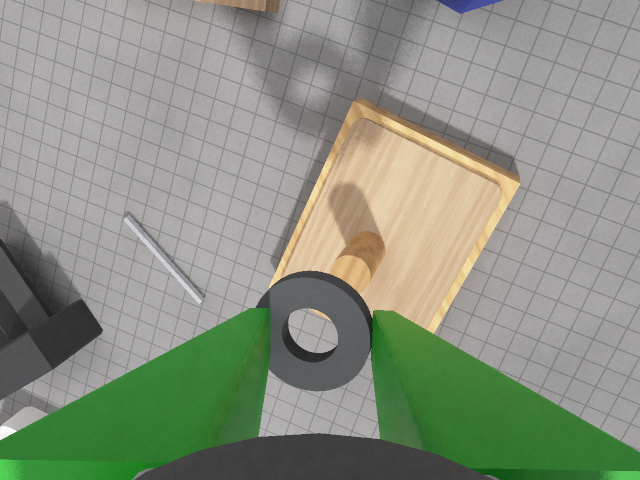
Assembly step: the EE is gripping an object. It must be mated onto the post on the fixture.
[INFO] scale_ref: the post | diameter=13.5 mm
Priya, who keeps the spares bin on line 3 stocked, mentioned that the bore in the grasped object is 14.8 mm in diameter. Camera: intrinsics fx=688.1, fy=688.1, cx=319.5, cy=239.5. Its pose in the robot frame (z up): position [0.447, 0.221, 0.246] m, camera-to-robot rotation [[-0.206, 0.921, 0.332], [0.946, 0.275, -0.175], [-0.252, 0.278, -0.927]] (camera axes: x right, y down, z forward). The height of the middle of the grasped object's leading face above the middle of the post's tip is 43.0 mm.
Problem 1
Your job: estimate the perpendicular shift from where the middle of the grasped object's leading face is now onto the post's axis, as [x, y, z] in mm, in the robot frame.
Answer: [0.5, 0.1, 0.0]
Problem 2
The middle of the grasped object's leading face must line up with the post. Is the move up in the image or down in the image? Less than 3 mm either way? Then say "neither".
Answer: neither
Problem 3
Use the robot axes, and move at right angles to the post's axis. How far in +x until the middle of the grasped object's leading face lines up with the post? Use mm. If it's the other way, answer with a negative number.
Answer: 0.5
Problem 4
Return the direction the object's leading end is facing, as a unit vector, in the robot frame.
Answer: [0.00, 0.00, -1.00]
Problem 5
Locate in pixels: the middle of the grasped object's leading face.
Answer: x=315, y=326
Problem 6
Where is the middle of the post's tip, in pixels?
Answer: x=349, y=275
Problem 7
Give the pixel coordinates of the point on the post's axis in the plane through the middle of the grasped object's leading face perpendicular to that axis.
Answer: x=315, y=328
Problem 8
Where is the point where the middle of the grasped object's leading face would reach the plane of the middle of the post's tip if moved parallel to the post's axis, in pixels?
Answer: x=350, y=273
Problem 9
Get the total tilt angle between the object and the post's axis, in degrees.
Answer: 0.0°
